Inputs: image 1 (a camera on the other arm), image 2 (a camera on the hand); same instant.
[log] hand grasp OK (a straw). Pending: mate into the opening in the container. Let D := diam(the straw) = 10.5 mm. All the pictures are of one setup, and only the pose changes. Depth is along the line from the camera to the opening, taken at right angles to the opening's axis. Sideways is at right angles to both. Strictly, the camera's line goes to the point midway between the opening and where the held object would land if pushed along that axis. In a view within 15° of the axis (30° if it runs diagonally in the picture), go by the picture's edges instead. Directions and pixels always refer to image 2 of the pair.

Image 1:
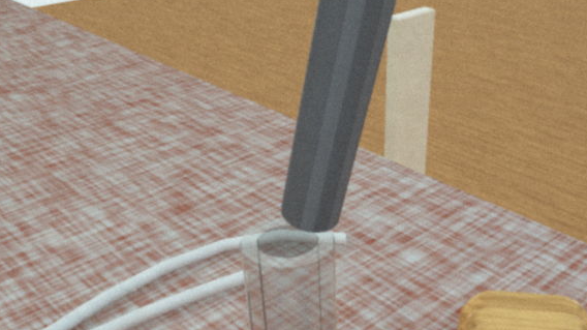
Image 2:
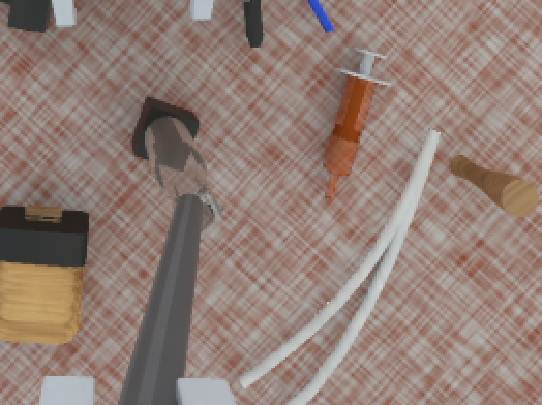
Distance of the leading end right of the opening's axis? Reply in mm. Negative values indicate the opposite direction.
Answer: -2.2
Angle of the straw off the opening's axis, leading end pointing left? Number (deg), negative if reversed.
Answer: -9.1
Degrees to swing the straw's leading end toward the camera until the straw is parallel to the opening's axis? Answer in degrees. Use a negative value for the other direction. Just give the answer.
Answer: +12.0
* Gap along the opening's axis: 11.1 mm

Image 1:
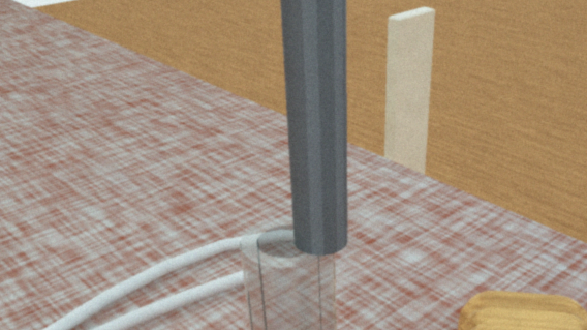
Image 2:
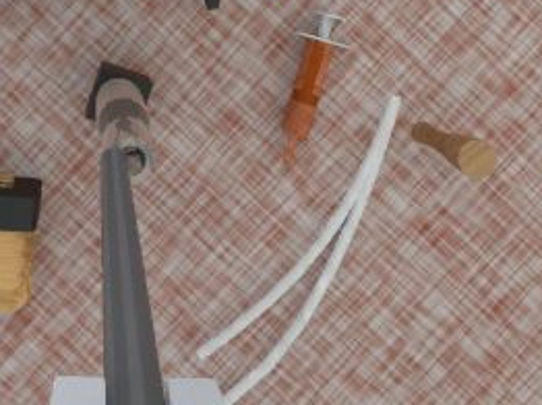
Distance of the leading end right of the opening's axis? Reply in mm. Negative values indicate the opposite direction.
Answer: -6.5
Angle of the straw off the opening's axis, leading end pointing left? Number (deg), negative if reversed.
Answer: -0.2
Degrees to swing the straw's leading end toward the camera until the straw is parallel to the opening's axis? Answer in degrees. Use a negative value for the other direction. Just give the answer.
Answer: -0.9
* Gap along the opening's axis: 0.2 mm
